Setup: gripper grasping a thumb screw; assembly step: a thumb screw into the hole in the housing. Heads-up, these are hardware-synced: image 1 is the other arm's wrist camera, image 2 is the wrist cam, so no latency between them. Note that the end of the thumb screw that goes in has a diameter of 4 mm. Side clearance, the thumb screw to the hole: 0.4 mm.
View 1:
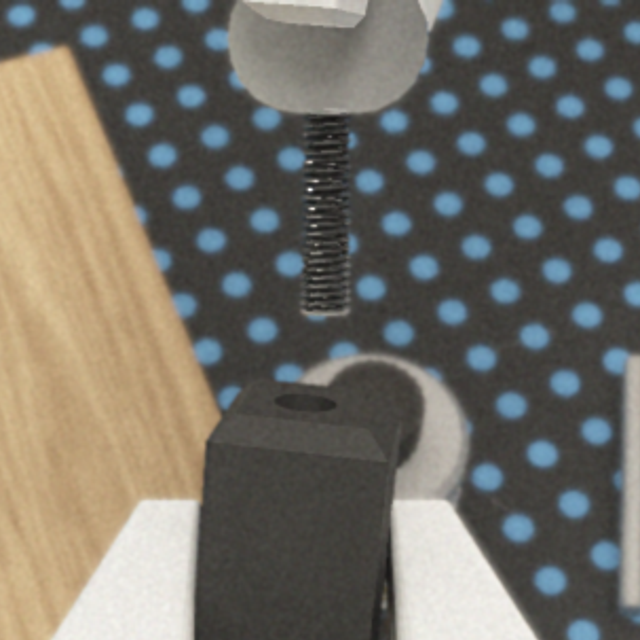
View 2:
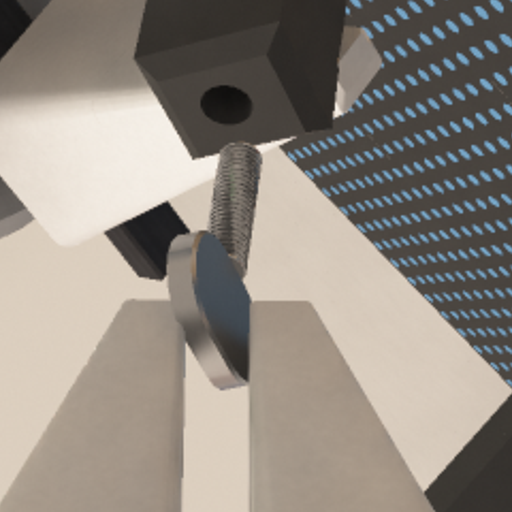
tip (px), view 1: (325, 312)
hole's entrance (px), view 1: (305, 402)
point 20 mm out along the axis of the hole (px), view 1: (327, 129)
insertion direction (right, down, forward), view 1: [-0.08, 0.92, 0.39]
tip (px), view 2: (240, 157)
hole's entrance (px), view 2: (226, 105)
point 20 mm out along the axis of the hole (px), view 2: (199, 268)
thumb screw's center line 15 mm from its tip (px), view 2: (222, 273)
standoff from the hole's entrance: 7 mm
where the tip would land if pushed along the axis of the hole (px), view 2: (248, 106)
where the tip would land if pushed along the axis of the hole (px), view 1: (318, 397)
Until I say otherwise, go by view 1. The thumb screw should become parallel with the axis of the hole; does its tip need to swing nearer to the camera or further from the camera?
further
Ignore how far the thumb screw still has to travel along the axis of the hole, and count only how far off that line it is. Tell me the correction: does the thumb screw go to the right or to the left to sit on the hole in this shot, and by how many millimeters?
To the left, 1 millimeter
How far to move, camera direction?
2 mm toward the camera.
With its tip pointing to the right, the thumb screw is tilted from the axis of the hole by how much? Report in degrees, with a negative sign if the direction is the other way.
4
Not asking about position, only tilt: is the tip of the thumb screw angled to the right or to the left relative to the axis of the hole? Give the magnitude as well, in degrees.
4 degrees right
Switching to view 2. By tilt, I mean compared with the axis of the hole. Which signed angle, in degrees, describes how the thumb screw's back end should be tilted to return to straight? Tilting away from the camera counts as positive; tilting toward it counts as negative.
+5°
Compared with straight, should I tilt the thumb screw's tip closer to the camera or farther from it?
Closer to the camera.
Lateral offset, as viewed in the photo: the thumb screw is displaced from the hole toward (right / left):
Right
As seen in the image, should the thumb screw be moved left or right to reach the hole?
Left
